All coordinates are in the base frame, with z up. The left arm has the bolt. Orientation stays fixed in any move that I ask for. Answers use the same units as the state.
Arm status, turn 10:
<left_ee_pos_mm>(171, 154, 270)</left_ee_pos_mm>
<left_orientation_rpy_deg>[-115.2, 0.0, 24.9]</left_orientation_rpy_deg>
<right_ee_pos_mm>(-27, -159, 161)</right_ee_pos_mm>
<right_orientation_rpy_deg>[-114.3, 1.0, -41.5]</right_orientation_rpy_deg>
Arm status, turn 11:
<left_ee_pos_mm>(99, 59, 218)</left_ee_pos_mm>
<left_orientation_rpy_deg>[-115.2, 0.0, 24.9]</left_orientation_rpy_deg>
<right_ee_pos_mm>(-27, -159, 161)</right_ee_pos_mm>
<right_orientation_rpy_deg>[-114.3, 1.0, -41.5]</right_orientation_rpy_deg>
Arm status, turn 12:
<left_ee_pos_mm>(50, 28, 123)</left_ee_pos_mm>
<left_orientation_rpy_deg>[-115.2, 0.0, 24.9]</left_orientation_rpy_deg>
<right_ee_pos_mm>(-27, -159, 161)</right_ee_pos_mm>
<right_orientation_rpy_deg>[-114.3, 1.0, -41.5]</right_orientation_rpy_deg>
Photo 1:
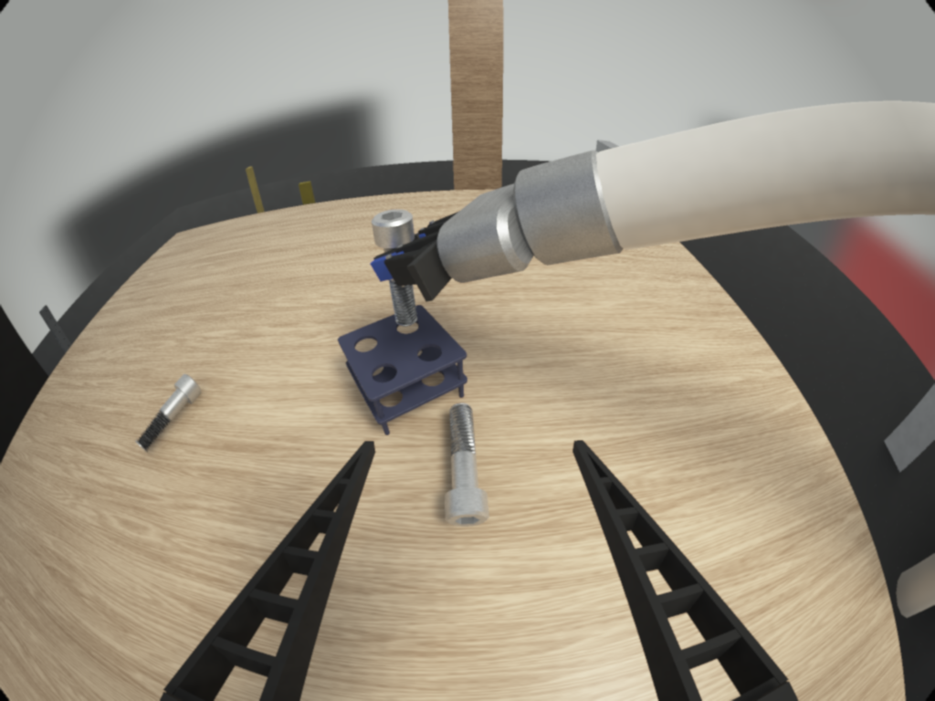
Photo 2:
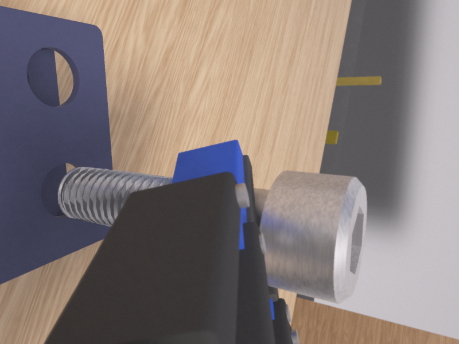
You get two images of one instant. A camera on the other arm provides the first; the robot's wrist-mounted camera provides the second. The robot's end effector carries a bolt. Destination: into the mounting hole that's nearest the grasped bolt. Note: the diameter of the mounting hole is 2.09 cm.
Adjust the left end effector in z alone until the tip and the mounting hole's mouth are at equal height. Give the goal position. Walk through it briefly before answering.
Now at (50, 28, 123)
Move by (0, 0, -7)
x: 50 + 0 = 50
y: 28 + 0 = 28
z: 123 - 7 = 116
Answer: (50, 28, 116)

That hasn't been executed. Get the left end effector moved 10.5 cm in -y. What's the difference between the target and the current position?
(0, -105, 0)
